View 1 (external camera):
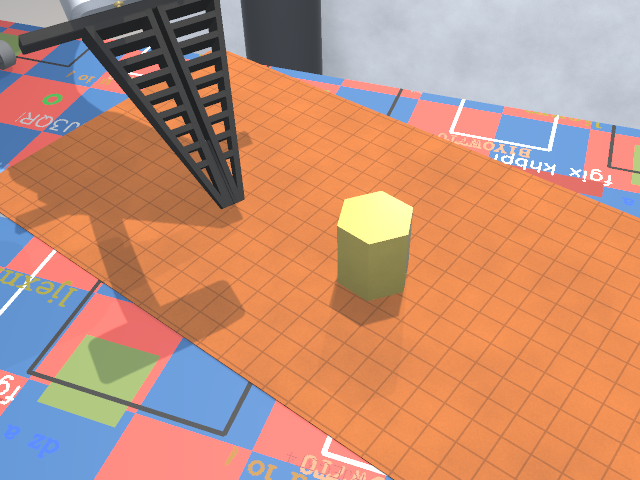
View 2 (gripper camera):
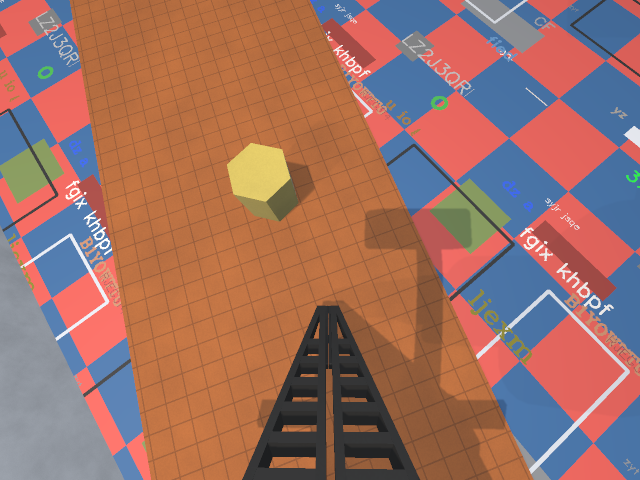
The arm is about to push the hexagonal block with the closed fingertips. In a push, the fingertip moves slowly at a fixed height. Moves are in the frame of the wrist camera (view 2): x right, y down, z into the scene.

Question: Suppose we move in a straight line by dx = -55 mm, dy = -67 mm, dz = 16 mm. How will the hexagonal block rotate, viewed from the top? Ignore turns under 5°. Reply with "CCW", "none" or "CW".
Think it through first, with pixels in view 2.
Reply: The push goes from (328, 308) to (246, 202).
In view 2, it goes mostly up.
The center of mass is at (266, 186). Projected to the push's height, it's at (270, 192).
The push's line passes left of the center of mass.
Pushing up, left of the center of mass, turns it clockwise.
Answer: CW
